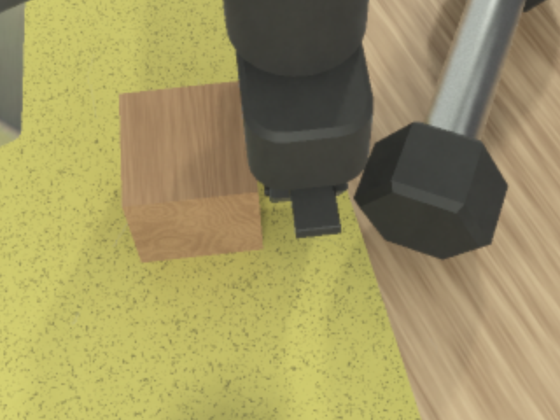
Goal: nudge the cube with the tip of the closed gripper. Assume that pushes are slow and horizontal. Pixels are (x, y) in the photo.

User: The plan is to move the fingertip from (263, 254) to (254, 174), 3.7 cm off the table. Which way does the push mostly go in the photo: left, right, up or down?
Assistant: up

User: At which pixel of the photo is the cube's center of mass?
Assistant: (192, 173)

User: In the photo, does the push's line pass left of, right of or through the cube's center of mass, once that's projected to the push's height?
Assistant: Right of it

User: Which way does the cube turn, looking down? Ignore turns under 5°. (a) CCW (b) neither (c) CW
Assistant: a
